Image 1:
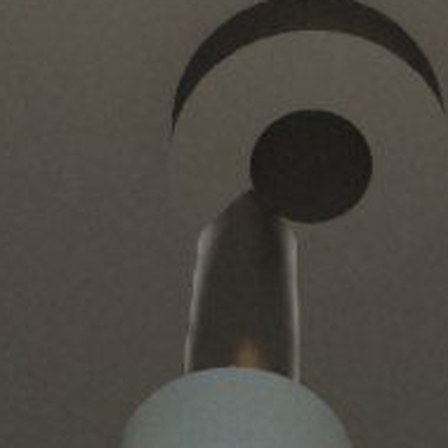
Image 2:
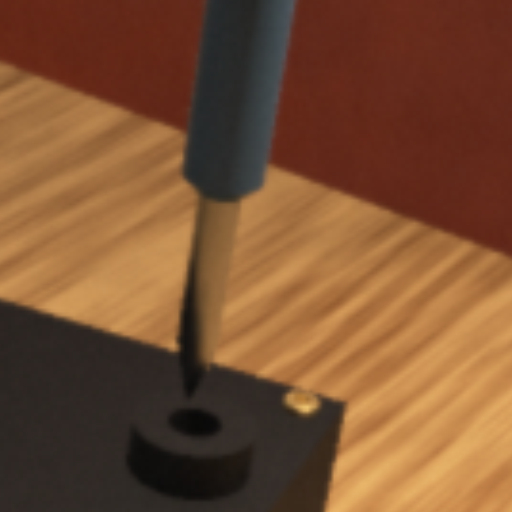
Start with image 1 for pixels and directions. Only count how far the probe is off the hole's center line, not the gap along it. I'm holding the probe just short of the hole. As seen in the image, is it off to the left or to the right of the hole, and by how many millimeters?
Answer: To the left, 3.8 mm
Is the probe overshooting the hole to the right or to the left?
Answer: left
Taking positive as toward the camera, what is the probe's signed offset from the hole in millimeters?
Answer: -1.1 mm
